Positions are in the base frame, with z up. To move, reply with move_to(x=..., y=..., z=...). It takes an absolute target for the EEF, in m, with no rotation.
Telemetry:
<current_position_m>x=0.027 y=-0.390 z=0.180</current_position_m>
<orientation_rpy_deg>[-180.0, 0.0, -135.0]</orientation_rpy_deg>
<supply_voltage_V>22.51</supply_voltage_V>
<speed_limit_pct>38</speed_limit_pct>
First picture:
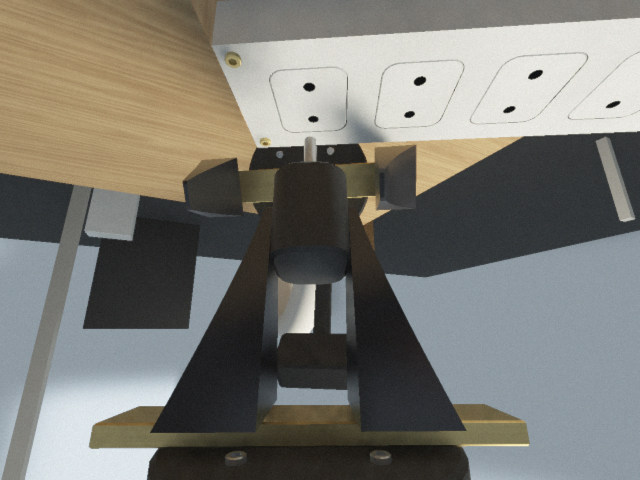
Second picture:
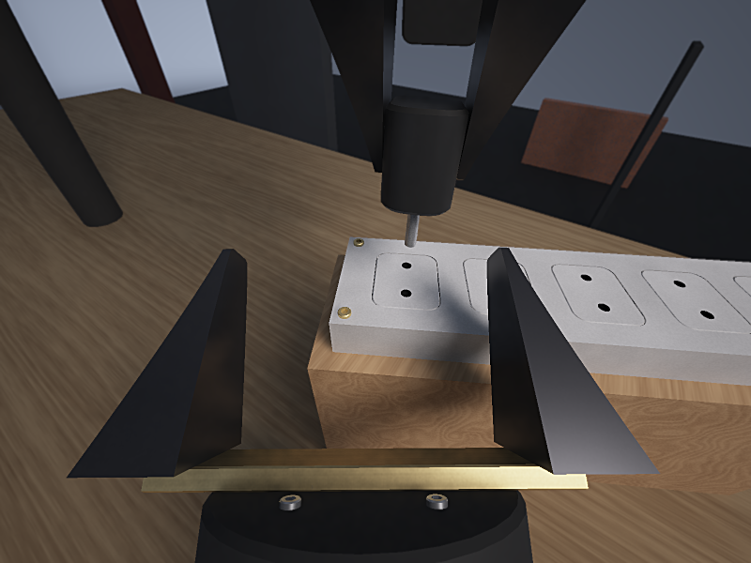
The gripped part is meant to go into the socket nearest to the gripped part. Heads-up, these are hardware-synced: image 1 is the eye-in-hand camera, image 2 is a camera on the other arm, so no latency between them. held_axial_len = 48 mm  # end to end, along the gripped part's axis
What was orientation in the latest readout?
[-180.0, 0.0, -135.0]

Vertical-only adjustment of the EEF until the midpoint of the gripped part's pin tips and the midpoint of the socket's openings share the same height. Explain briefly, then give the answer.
Now at x=0.027 y=-0.390 z=0.180
Move by x=0.000 y=0.000 z=-0.025
x: 0.027 + 0.000 = 0.027
y: -0.390 + 0.000 = -0.390
z: 0.180 - 0.025 = 0.155
Answer: move_to(x=0.027, y=-0.390, z=0.155)

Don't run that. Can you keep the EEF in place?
move_to(x=0.027, y=-0.390, z=0.180)
